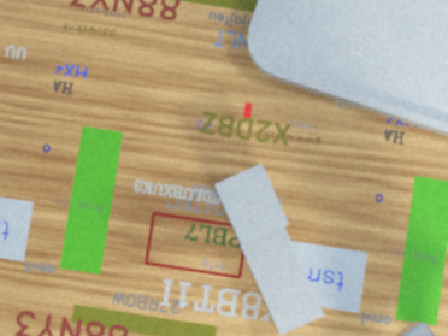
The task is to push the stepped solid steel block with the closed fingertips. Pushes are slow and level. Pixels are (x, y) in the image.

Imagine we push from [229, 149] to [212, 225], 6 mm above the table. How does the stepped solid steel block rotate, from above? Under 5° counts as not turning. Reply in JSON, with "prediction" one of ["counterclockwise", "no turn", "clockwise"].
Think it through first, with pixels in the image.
In the image, it goes mostly down.
The center of mass is at [259, 226].
The push's line passes left of the center of mass.
Pushing down, left of the center of mass, turns it counterclockwise.
Answer: {"prediction": "counterclockwise"}
